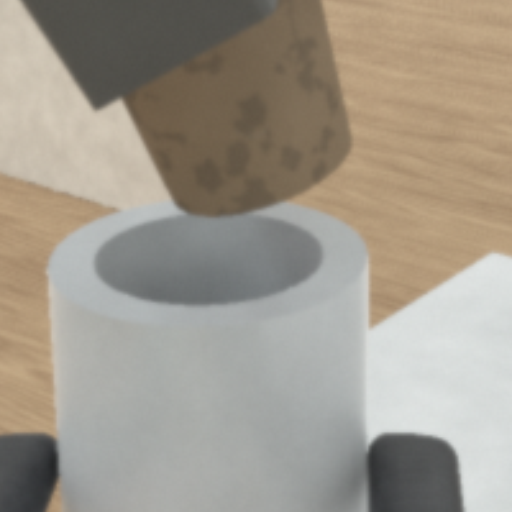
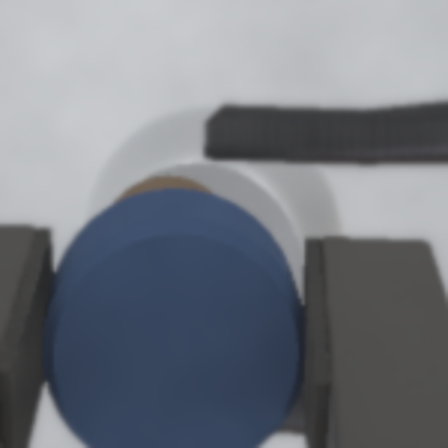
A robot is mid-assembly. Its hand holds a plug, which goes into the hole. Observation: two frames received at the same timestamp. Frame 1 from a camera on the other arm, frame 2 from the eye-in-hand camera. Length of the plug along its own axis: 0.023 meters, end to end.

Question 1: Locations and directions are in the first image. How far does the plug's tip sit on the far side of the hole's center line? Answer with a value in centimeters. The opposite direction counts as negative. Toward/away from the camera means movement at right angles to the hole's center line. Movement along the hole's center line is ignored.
+0.24
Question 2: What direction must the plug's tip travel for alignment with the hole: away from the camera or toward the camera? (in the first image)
toward
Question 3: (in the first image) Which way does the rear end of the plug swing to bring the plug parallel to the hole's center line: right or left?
right
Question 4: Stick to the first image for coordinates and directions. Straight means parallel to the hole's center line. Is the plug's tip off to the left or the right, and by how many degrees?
The right, 17.0°
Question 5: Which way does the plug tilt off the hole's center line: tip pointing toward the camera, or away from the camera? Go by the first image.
away
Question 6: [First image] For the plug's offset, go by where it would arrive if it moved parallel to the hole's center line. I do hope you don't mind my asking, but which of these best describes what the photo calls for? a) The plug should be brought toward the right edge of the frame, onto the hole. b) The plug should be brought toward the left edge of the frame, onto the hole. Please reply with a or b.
b
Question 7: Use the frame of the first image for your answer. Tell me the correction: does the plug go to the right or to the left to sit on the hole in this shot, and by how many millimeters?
To the left, 3.8 millimeters
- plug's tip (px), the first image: (261, 165)
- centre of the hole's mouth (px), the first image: (209, 255)
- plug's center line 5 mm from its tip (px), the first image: (239, 103)
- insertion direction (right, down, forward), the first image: [0.00, 0.96, 0.26]
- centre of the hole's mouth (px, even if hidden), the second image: (196, 275)
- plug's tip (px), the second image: (167, 242)
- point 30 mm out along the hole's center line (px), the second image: (178, 317)
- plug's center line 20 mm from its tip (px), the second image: (174, 335)
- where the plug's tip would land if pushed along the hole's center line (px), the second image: (170, 237)
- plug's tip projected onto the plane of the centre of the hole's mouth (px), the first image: (263, 240)
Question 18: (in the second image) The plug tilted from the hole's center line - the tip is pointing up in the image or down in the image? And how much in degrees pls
up, 16.7°
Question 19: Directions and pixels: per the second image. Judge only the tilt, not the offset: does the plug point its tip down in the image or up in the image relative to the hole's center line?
up
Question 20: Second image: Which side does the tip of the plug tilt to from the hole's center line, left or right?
left
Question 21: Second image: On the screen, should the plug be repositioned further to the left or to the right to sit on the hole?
It should be repositioned further to the right.
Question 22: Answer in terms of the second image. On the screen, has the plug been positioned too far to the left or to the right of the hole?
It has been positioned too far to the left.
